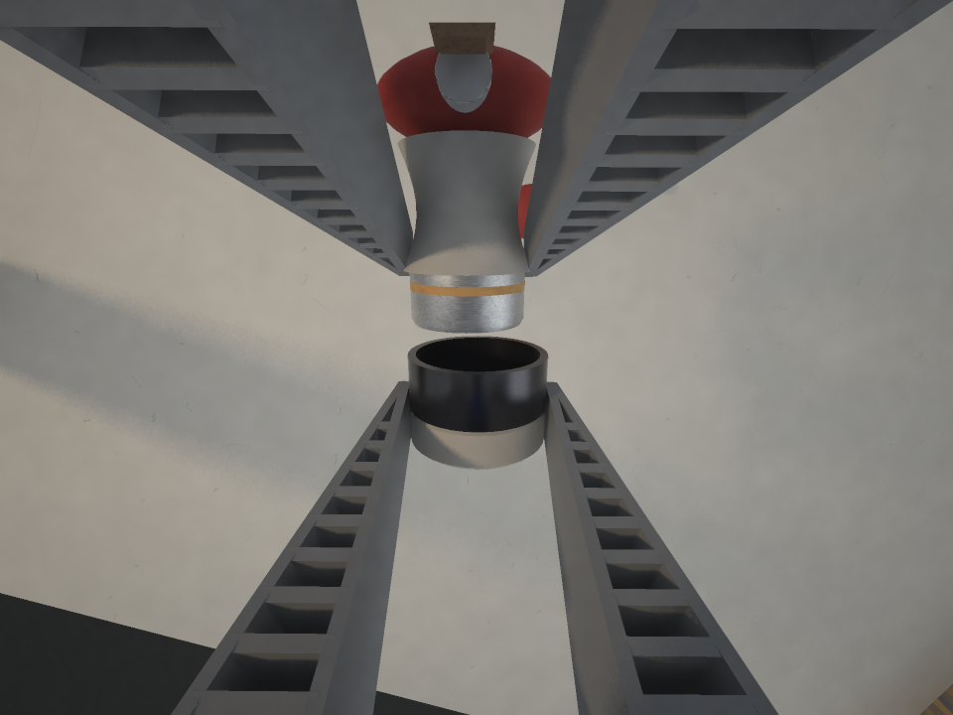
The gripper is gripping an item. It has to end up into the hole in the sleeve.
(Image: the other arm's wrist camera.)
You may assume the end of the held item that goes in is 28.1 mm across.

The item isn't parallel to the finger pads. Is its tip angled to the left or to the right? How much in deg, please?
0 deg
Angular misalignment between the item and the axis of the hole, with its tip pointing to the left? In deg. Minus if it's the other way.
0
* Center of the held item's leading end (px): (467, 321)
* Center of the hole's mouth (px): (477, 352)
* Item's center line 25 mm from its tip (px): (467, 217)
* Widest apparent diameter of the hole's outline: 124 px
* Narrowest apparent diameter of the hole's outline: 34 px
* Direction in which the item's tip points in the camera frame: [0.00, 0.96, 0.28]
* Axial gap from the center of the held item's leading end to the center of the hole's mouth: 8 mm
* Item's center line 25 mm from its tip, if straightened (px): (467, 217)
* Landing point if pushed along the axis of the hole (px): (467, 352)
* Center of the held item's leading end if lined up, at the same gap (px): (478, 321)
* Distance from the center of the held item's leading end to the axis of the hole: 3 mm
